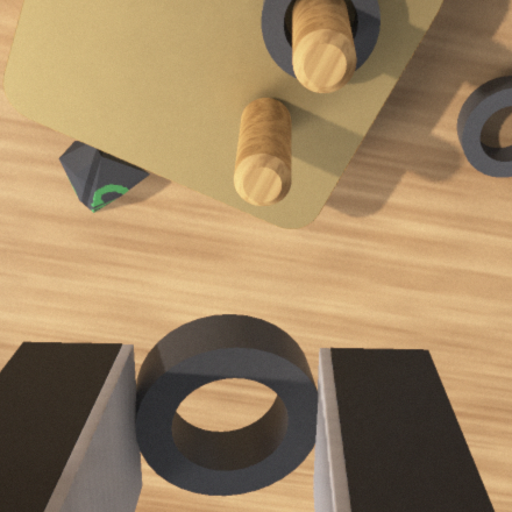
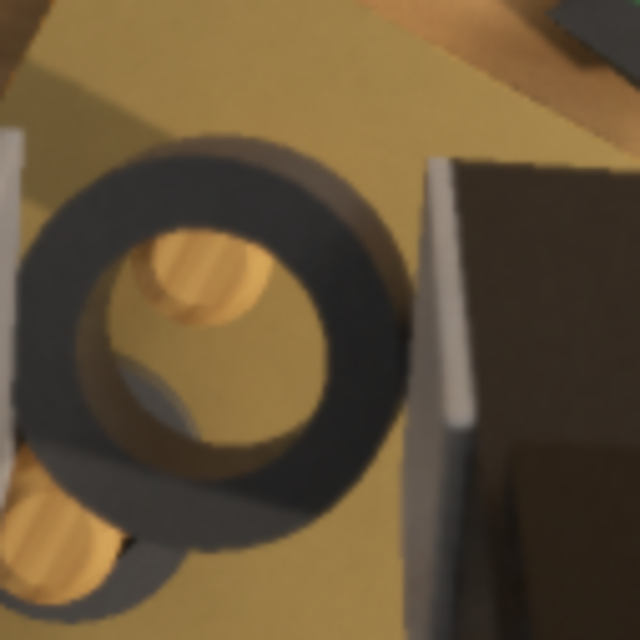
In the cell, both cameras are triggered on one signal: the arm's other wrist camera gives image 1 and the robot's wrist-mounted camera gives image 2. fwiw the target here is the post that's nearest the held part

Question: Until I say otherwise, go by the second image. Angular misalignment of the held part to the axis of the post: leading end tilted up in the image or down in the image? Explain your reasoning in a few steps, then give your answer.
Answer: Leading end at (227, 326)
10 mm back along its center line: (196, 360)
If it were straight, that would be at (223, 344)
The difference has a component of 15.9 px down in the image
At about 16.18 px/mm, that's 15.9 / 16.18 = 1.0 mm
Its back end leans asin(1.0 / 10) = 6° that way, so its leading end points up in the image
So: up
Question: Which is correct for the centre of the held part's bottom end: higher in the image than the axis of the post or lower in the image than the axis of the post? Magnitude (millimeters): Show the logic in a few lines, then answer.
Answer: Leading end at (227, 326), post at (200, 258)
Gap along the axis ≈ 60.9 mm
Pushed straight on, it lands at (245, 247)
Its miss has a component of 11.3 px up in the image
Scale that way ≈ 11.78 px/mm
Offset = 11.3 / 11.78 = 1.0 mm
So: higher, 1.0 mm
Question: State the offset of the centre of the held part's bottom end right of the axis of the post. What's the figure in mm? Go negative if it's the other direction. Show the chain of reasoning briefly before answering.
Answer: Leading end at (227, 326), post at (200, 258)
Gap along the axis ≈ 60.9 mm
Pushed straight on, it lands at (245, 247)
Its miss has a component of 44.6 px right
Scale that way ≈ 11.81 px/mm
Offset = 44.6 / 11.81 = 3.8 mm
So: 3.8
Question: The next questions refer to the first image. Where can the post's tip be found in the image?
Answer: (262, 185)
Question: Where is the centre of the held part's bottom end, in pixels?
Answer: (224, 388)
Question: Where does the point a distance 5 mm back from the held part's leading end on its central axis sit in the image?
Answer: (228, 409)
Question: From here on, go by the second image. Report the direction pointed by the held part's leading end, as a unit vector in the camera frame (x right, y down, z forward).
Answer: [0.08, -0.20, 0.98]
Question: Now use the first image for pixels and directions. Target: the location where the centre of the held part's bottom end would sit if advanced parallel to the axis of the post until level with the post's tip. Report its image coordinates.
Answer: (244, 190)
